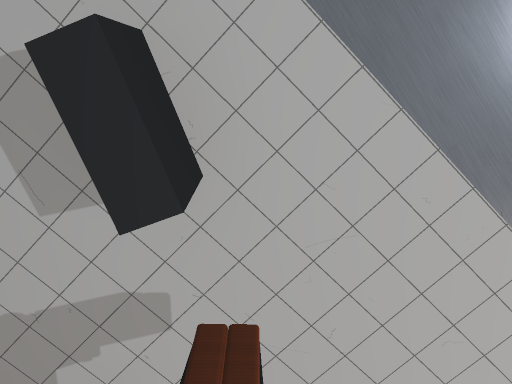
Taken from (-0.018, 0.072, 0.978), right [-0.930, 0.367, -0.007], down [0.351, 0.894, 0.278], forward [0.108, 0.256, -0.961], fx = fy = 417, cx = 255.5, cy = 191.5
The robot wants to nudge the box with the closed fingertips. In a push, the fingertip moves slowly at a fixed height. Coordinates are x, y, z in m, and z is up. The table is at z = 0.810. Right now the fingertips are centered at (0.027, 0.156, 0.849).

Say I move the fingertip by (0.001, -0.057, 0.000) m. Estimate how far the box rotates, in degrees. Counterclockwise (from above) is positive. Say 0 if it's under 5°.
0

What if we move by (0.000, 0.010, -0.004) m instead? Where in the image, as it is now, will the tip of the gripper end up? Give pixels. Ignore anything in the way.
(239, 361)

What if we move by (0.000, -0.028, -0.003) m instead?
(198, 276)

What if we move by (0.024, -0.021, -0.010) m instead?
(151, 304)

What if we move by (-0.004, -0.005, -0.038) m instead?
(238, 281)

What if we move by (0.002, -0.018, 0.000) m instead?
(202, 307)
